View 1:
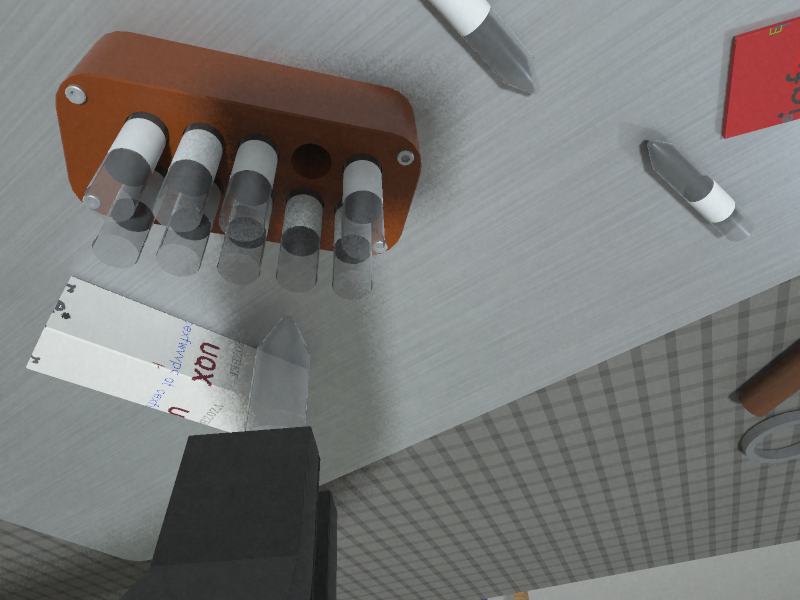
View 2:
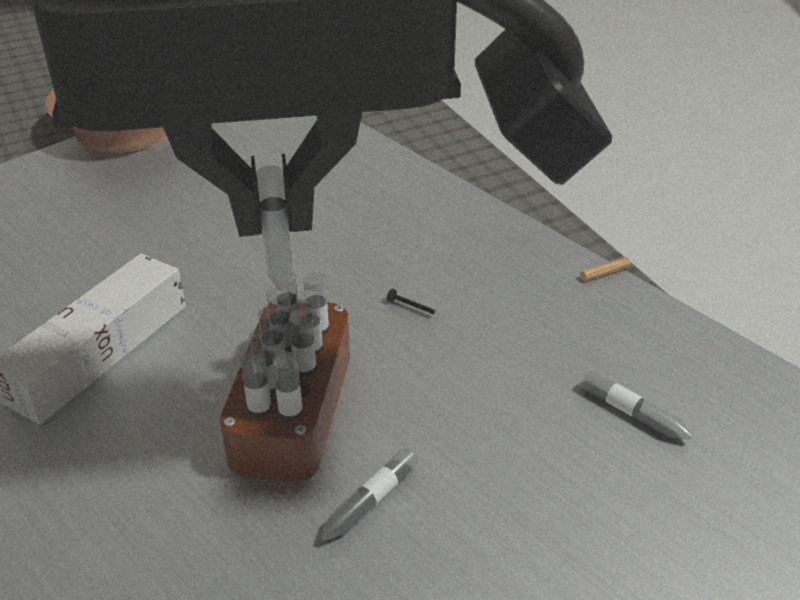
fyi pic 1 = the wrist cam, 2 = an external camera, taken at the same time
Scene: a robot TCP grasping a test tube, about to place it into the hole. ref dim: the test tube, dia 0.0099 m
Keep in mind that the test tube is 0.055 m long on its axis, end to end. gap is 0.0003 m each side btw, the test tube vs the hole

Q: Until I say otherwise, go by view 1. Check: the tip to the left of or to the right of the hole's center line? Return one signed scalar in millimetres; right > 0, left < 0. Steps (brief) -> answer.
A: Tip at x=287, y=319, hole at x=311, y=161
Gap along the axis ≈ 54.2 mm
Pushed straight in, it lands at x=305, y=170
Its miss has a component of 5.3 px left
Scale that way ≈ 3.87 px/mm
Offset = 5.3 / 3.87 = 1.4 mm
Final answer: -1.4
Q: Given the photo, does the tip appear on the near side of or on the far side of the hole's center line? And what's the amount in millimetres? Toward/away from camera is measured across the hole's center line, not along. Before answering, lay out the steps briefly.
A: View 1: tip at x=287, y=319, hole at x=311, y=161
View 2: tip at x=281, y=290, hole at x=298, y=389
Let g be the gap along the axis, d the offset away from view 1's camera, and s the offset to the right in view 1
s ≈ -1.4 mm
In view 1 it looks 30.8 mm out along the axis: 0.52 g + 0.85 d + 0.01 s = 30.8
In view 2 it looks 40.2 mm out along the axis: 0.71 g + 0.18 d - 0.68 s = 40.2
Solving: g = 54.5 mm, d = 2.9 mm
Final answer: 2.9 mm to the far side
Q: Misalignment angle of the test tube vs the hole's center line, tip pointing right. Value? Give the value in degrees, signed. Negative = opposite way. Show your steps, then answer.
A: Tip at x=287, y=319
20 mm back along its center line: x=277, y=404
If it were straight, that would be at x=277, y=404
The difference has a component of 0.0 px right
At about 5.89 px/mm, that's 0.0 / 5.89 = 0.0 mm
Its tail end leans asin(0.0 / 20) = 0° that way
Final answer: 0
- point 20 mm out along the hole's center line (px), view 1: x=306, y=206
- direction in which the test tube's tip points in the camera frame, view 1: [-0.05, -0.70, 0.71]
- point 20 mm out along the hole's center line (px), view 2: x=294, y=356
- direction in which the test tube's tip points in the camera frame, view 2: [0.00, 0.77, 0.63]
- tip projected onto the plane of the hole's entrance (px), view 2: x=291, y=387
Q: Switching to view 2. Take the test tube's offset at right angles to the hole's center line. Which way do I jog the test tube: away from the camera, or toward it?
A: toward
